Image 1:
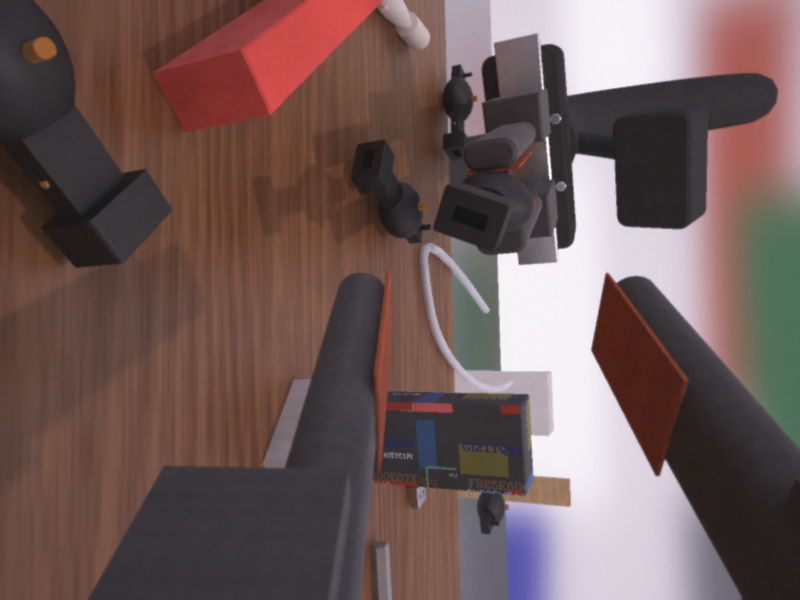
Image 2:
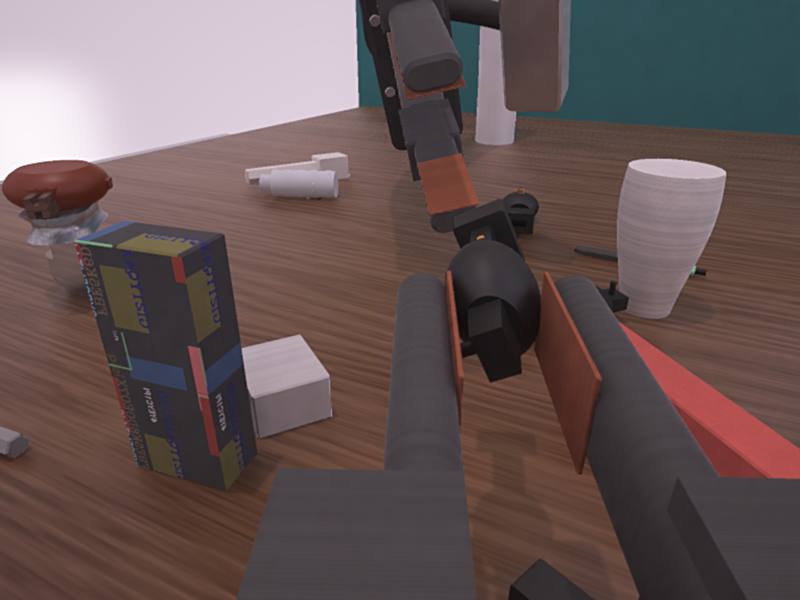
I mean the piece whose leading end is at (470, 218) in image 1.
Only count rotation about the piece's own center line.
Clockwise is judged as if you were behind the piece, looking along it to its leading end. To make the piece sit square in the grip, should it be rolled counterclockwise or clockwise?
Clockwise
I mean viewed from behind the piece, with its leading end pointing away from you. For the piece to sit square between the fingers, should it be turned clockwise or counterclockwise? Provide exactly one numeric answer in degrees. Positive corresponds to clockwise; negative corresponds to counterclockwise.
25
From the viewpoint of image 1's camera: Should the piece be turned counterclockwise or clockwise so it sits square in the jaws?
Counterclockwise
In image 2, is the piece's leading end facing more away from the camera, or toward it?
Away
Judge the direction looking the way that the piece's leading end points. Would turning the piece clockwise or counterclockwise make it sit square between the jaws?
Clockwise
